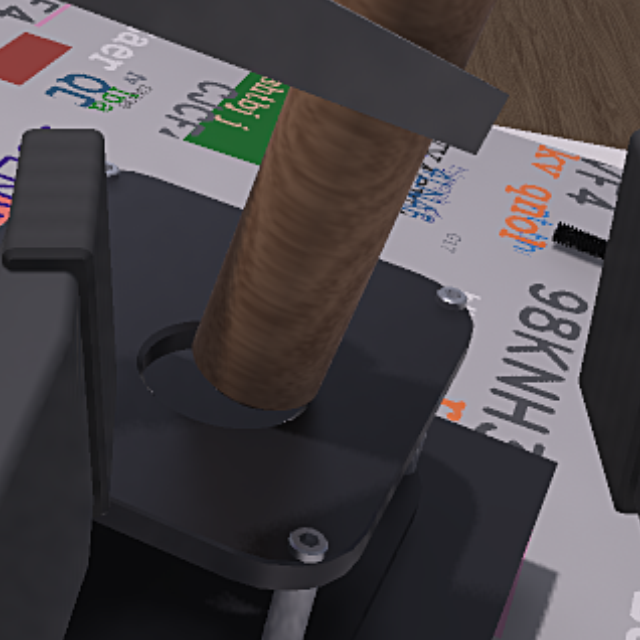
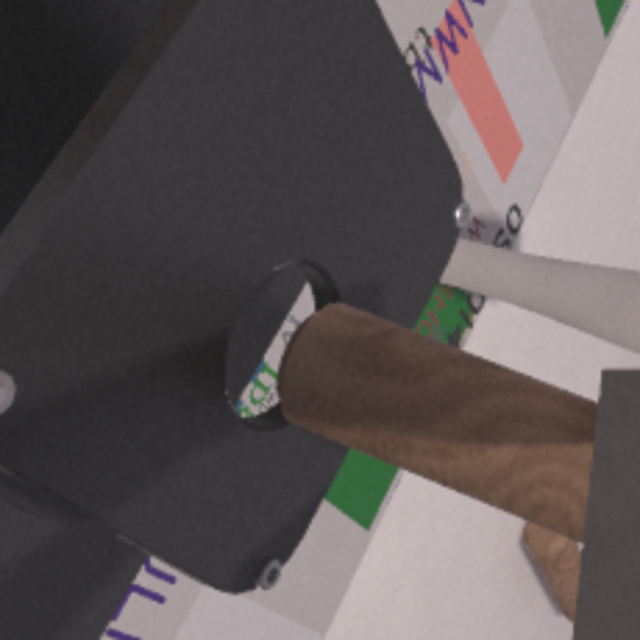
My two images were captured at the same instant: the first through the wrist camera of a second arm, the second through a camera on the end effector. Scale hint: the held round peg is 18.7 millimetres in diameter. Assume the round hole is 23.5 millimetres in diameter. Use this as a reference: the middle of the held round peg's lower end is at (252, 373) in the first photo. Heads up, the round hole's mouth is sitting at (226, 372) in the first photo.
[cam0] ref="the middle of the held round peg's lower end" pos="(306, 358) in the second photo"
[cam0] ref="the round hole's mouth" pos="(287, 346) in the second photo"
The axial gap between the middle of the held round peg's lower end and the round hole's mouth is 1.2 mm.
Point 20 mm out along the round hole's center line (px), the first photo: (252, 251)
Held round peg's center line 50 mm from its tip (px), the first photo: (379, 69)
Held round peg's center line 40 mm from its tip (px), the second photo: (558, 459)
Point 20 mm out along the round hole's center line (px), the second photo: (408, 384)
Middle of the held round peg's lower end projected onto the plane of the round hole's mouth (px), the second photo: (300, 356)
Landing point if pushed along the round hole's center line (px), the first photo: (250, 380)

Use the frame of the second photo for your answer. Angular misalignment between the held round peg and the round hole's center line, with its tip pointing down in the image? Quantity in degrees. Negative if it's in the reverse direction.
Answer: -4

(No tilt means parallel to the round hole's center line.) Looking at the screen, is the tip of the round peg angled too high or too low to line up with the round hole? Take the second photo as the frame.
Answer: Too high

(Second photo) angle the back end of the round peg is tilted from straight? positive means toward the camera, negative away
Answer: -7°

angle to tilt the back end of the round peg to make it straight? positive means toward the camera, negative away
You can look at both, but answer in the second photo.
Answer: +7°

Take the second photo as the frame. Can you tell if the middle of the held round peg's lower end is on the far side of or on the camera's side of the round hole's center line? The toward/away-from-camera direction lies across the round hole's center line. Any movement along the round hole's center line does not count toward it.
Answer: Far side

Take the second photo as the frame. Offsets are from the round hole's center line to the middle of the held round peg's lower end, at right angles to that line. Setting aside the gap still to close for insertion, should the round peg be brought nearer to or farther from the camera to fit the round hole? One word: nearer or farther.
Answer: nearer
